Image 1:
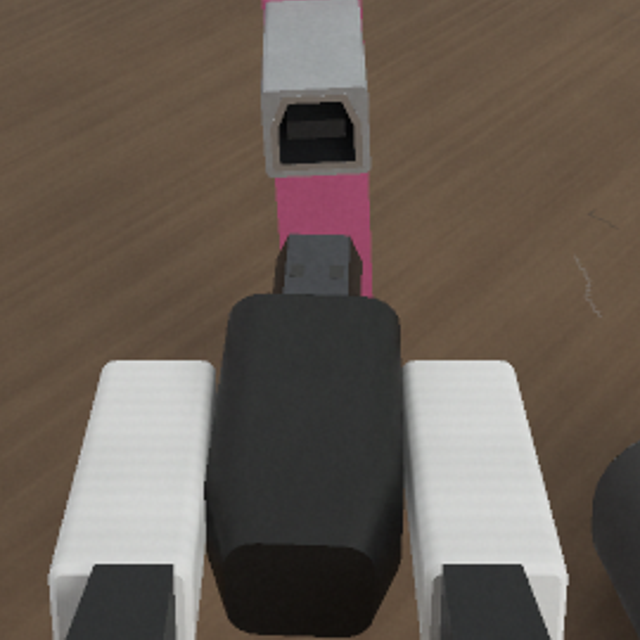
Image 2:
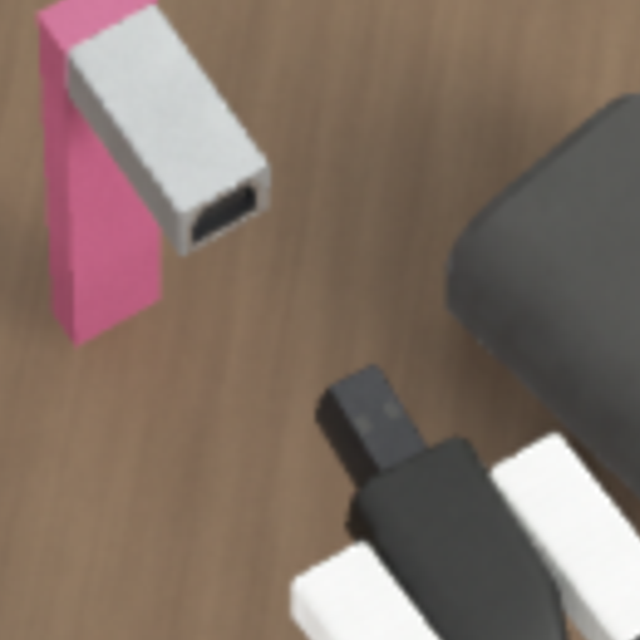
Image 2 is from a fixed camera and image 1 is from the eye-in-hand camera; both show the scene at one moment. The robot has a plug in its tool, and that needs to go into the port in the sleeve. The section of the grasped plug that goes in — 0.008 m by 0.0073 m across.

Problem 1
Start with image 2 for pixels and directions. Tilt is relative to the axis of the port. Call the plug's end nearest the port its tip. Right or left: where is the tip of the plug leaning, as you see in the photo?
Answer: right

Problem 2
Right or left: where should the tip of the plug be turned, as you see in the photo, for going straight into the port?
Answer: left

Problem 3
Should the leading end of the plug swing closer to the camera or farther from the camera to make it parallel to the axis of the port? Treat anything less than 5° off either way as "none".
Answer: none

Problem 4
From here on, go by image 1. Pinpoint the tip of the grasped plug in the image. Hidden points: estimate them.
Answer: (319, 264)

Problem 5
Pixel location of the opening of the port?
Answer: (316, 133)

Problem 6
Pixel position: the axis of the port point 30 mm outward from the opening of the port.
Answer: (320, 298)

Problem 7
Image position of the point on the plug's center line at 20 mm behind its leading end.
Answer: (310, 416)

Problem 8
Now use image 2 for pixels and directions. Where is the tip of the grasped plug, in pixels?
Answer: (347, 387)

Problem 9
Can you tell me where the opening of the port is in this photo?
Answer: (224, 211)

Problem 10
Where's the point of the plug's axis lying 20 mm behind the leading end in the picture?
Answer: (442, 541)

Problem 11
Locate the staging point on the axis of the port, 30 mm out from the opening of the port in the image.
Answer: (374, 425)

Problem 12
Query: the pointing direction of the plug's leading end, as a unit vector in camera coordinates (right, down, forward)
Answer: [-0.49, -0.77, 0.40]

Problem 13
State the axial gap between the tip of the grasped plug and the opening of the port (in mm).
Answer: 24.8

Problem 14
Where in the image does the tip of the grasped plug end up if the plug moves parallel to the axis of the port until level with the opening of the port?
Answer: (224, 211)

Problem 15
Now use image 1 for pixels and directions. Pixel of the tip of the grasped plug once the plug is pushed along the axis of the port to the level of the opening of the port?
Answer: (316, 132)
